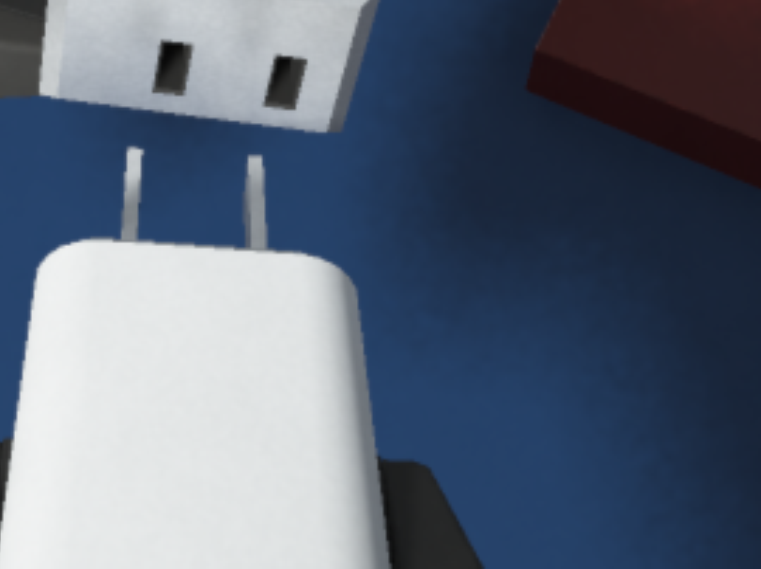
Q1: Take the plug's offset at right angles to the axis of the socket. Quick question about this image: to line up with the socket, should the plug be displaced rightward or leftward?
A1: It should be displaced rightward.
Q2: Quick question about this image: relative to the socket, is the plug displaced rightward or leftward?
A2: It's displaced leftward.
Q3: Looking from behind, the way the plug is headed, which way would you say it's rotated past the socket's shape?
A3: Counterclockwise.
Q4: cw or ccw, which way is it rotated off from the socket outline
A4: ccw
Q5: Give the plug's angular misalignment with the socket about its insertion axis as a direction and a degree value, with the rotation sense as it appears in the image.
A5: anticlockwise 4 deg
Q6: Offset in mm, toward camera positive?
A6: -3.5 mm
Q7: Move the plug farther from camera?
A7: No
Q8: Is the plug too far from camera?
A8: Yes
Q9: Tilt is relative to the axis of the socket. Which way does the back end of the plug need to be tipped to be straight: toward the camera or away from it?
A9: The back end needs to be tipped away from the camera.
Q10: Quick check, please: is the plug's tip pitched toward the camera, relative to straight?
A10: No
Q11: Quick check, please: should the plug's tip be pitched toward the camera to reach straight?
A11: Yes
